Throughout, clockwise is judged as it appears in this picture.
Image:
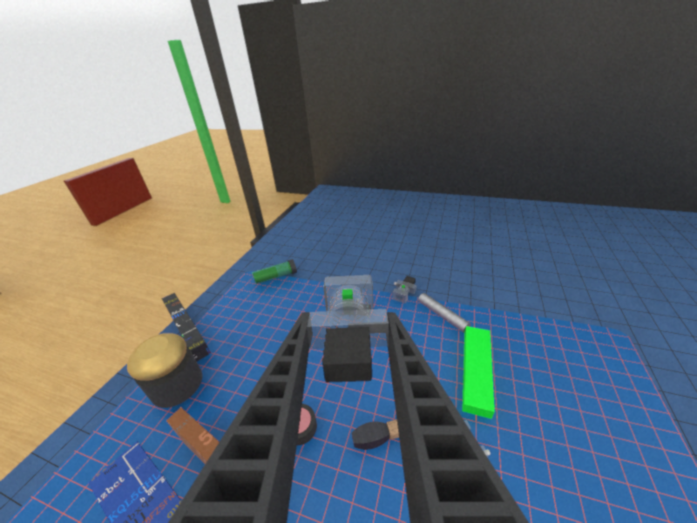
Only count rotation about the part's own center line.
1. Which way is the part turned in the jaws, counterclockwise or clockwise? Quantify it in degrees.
3° counterclockwise
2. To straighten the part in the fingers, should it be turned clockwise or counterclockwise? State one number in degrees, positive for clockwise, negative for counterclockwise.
3
